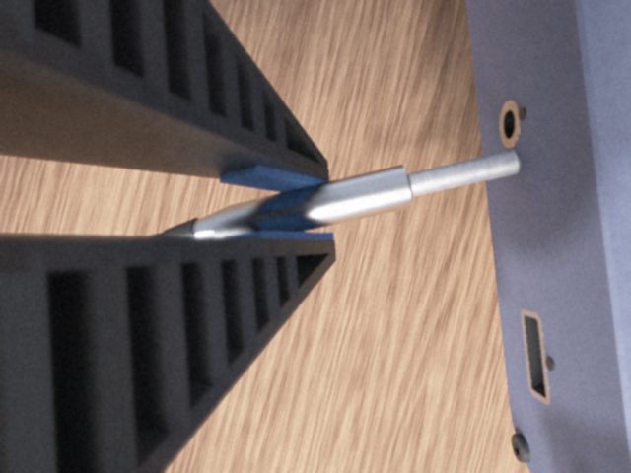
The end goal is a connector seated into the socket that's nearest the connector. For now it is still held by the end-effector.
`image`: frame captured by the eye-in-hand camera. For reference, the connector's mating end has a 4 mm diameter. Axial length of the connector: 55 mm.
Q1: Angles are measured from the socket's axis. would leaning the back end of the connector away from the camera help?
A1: no
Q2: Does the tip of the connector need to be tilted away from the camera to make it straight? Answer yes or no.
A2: yes
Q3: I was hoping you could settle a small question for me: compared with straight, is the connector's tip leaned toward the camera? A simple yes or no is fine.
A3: Yes
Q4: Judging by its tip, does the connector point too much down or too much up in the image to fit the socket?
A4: up
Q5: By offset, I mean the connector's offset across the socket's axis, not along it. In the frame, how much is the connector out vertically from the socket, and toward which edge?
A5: 6.0 mm, toward the bottom edge
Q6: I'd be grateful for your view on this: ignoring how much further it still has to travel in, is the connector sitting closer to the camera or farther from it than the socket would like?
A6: closer
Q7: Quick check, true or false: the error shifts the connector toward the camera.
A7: True
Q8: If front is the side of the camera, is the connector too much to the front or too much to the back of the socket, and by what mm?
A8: Too much to the front, 3.7 mm.
